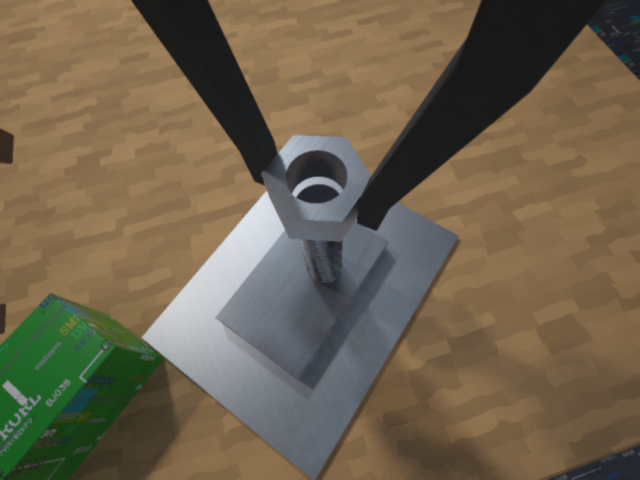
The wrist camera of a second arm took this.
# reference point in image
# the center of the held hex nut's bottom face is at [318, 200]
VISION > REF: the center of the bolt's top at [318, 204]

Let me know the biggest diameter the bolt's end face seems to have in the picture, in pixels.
47 px

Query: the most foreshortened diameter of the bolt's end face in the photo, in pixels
41 px

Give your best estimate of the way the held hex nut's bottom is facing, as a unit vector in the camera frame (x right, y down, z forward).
[0.03, 0.37, 0.93]

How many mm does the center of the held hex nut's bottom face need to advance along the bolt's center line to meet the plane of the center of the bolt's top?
3.5 mm

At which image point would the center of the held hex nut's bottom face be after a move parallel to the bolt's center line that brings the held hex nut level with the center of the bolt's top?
[318, 204]

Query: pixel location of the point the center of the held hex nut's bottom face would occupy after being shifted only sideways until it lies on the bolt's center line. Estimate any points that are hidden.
[318, 200]

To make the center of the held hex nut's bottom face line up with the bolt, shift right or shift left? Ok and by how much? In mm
Left, 0.1 mm

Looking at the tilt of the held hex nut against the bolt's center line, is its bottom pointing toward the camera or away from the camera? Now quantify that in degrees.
Away, 2°

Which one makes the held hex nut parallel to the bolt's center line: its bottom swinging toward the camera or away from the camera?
Toward

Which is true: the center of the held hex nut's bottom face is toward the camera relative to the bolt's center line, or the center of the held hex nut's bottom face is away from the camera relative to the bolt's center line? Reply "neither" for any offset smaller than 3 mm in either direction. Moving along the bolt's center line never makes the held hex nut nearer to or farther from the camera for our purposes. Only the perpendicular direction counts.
neither

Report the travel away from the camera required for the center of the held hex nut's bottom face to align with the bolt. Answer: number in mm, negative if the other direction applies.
+0.1
